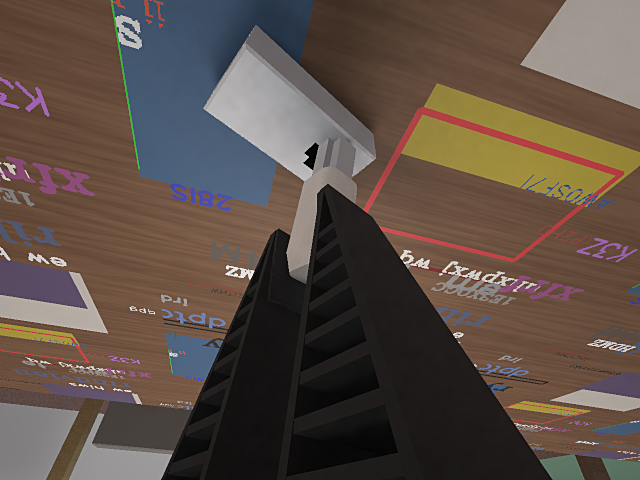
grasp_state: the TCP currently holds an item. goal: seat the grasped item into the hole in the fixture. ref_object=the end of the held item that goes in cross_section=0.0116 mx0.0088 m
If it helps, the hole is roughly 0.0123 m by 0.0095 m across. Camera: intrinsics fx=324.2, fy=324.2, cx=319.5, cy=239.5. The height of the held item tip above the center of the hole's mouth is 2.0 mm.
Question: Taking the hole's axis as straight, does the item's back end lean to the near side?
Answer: No
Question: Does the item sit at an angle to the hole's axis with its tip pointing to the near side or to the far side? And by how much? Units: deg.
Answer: 7.8° to the near side
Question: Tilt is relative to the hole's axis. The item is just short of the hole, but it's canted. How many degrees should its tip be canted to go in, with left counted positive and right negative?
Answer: +6.2°
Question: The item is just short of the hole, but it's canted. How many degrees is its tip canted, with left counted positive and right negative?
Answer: -6.2°
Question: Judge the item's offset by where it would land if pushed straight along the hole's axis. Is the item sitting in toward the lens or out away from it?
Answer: in
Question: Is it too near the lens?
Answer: Yes
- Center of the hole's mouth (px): (322, 158)
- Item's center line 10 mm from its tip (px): (332, 173)
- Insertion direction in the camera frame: [0.04, -0.75, 0.66]
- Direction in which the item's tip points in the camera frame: [0.15, -0.82, 0.55]
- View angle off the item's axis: 41.4°
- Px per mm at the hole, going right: 2.9
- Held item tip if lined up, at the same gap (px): (322, 161)
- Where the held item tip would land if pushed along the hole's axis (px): (336, 148)
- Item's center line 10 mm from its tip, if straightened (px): (336, 170)
